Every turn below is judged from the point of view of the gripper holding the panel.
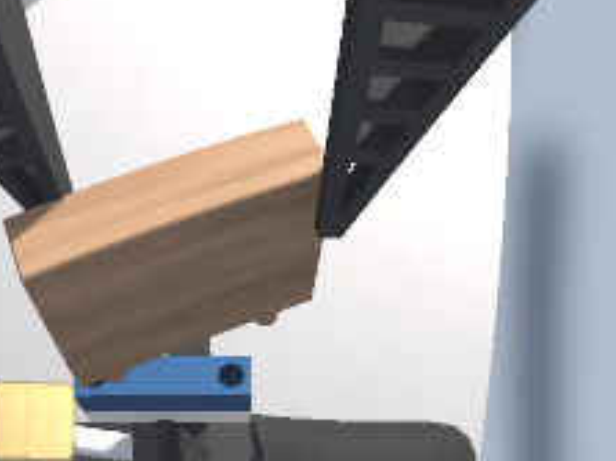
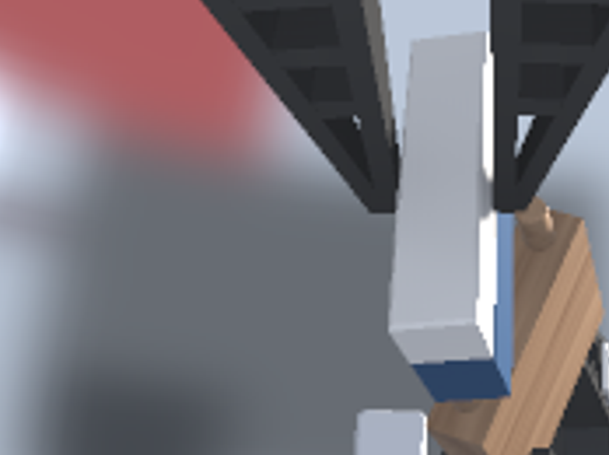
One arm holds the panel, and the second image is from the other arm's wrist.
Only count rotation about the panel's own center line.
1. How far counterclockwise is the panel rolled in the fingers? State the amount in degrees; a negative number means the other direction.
23
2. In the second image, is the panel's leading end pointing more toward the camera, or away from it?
toward
